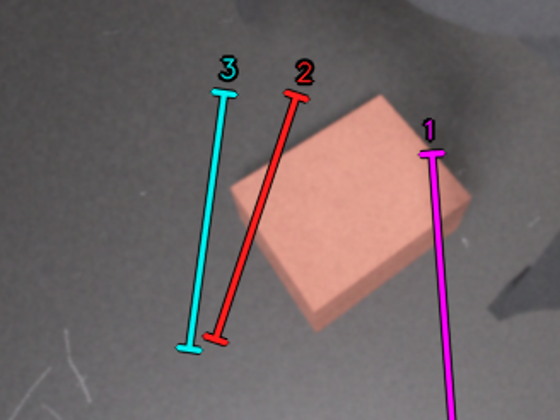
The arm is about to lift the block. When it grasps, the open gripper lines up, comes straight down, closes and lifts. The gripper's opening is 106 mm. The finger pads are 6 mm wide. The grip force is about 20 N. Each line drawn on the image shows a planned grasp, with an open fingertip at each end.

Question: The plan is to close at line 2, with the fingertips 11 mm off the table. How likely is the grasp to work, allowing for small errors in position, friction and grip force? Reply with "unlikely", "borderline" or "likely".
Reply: unlikely
